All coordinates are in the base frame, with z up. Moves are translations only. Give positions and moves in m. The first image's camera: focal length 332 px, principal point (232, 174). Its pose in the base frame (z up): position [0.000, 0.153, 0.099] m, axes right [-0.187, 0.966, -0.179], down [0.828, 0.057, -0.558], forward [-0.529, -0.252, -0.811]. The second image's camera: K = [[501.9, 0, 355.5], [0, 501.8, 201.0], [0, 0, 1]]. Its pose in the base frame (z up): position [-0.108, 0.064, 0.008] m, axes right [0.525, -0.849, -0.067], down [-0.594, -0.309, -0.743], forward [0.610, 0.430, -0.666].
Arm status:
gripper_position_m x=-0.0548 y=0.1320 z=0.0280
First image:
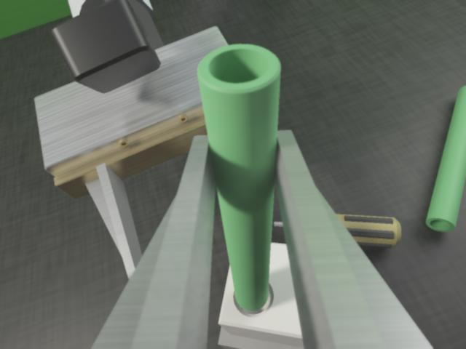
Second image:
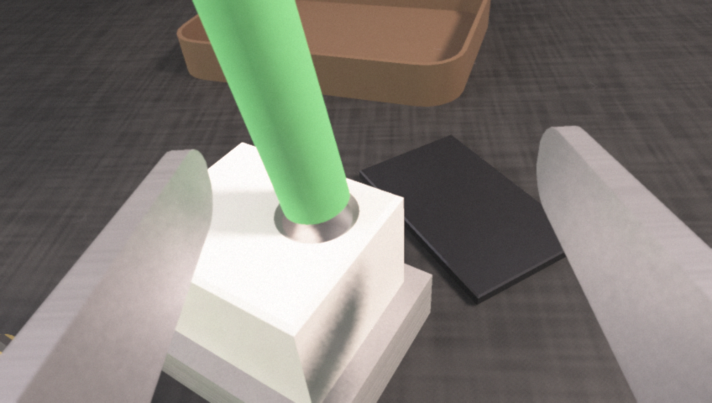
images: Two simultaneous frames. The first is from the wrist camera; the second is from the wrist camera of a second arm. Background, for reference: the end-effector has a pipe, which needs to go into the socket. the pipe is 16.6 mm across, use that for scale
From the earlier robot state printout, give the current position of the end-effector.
x=-0.0548 y=0.1320 z=0.0280
